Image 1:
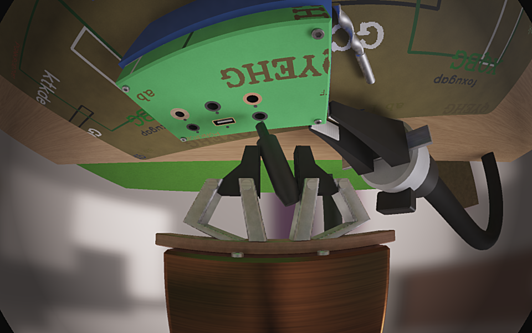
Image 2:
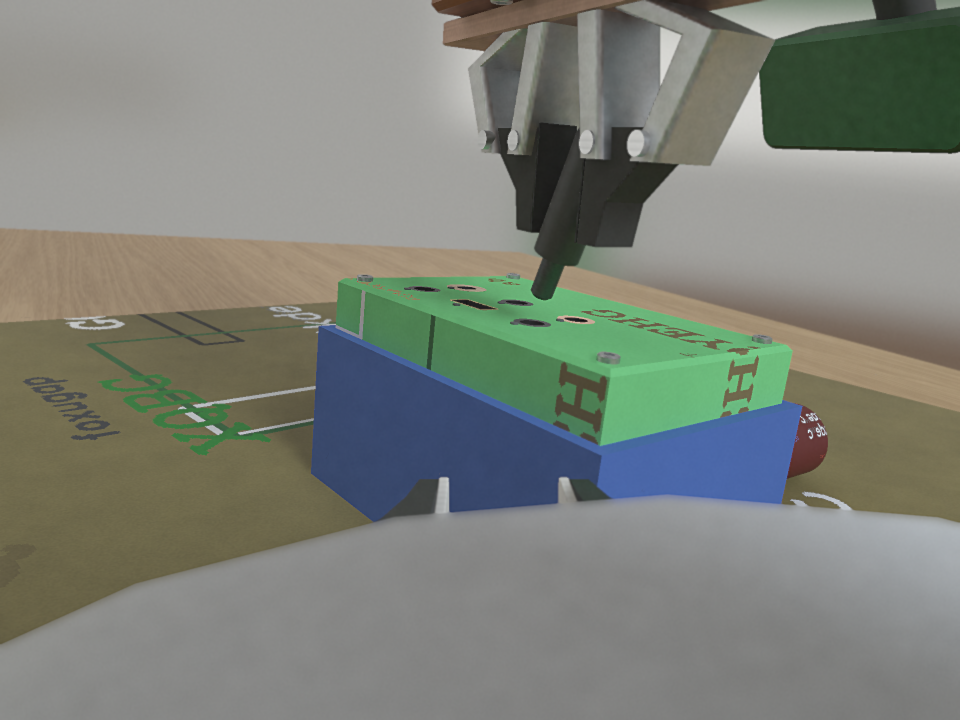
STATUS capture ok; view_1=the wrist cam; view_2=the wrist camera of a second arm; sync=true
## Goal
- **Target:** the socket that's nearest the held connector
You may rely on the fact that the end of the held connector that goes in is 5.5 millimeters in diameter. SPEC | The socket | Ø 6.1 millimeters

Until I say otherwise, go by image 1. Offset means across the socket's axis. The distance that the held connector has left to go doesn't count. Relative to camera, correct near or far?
Far
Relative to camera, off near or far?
Near
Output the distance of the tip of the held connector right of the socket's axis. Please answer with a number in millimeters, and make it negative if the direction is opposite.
-0.1
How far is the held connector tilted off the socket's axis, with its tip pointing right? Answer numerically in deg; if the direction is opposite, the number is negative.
-19.4
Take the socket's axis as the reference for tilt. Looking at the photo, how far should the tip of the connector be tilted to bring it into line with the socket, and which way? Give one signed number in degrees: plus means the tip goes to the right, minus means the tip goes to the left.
19.4°
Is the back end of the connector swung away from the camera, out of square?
No
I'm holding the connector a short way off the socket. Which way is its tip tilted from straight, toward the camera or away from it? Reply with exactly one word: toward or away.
away
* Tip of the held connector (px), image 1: [259, 124]
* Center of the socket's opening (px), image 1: [259, 116]
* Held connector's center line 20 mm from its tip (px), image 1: [272, 155]
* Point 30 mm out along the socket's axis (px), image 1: [259, 166]
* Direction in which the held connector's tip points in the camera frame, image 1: [-0.33, -0.86, 0.38]
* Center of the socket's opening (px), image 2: [532, 322]
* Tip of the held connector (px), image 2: [540, 296]
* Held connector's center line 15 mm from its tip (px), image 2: [562, 239]
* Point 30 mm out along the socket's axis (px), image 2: [547, 194]
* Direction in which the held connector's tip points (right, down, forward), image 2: [-0.29, 0.82, 0.49]
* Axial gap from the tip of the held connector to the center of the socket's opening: 6.5 mm
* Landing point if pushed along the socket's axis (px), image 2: [537, 322]
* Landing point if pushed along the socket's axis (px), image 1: [259, 114]
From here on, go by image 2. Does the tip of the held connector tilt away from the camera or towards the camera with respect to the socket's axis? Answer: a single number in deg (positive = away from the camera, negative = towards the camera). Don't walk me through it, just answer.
15.0
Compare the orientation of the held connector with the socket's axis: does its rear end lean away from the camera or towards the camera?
Towards
